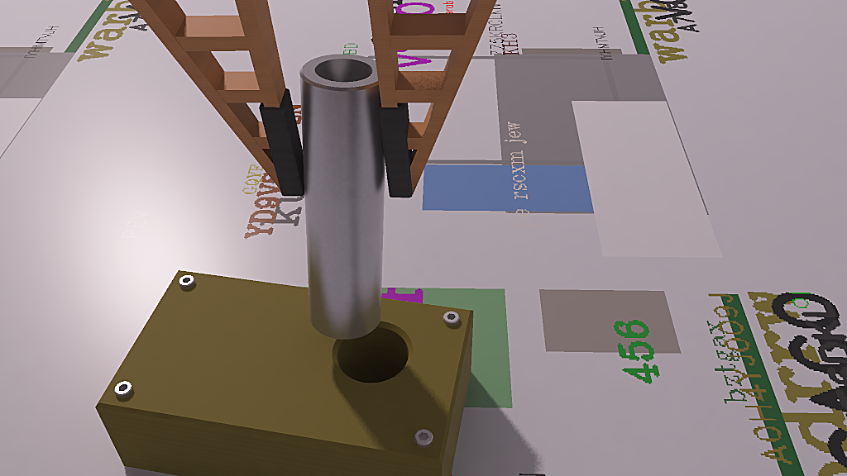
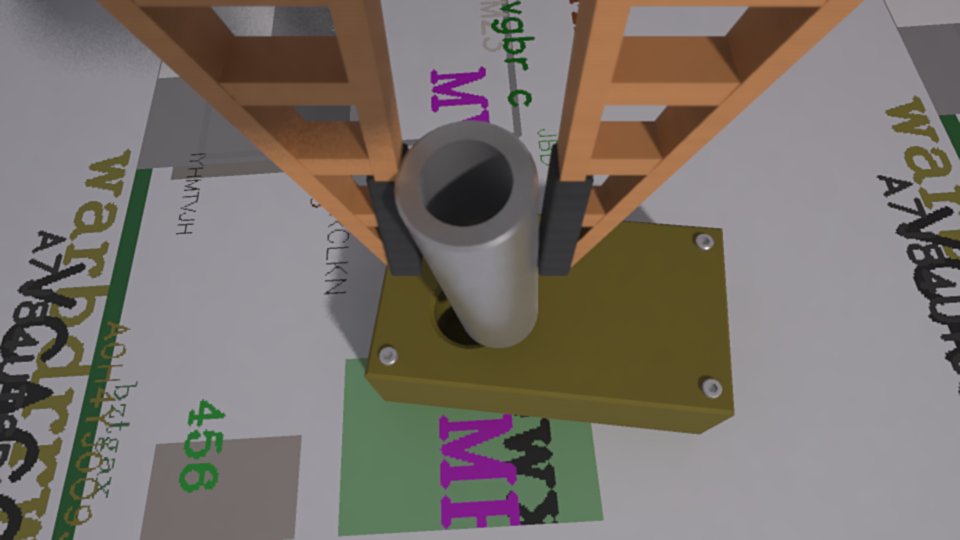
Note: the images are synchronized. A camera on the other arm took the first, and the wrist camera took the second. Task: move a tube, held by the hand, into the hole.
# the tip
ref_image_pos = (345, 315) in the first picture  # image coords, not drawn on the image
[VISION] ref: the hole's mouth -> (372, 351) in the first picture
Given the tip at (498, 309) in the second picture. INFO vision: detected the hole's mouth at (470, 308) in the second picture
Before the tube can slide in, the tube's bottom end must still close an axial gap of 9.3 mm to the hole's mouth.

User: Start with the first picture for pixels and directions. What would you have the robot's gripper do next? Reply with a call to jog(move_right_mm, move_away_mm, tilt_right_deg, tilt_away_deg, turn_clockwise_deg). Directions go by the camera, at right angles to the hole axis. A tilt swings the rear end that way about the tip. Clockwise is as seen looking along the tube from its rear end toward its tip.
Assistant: jog(6.2, -5.4, -5, -6, 0)
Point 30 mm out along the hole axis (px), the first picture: (365, 271)
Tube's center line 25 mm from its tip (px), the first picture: (344, 238)
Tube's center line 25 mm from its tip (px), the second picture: (490, 279)
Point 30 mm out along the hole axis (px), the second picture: (463, 257)
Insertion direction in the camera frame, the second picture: [0.04, 0.42, 0.91]
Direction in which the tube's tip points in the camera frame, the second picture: [0.09, 0.30, 0.95]
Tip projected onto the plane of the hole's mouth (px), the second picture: (499, 322)
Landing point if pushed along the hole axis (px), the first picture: (348, 338)

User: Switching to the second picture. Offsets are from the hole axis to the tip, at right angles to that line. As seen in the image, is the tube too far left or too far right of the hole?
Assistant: Too far right

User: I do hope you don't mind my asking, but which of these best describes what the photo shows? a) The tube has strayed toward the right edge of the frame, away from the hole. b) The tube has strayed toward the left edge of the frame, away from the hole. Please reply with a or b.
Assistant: a
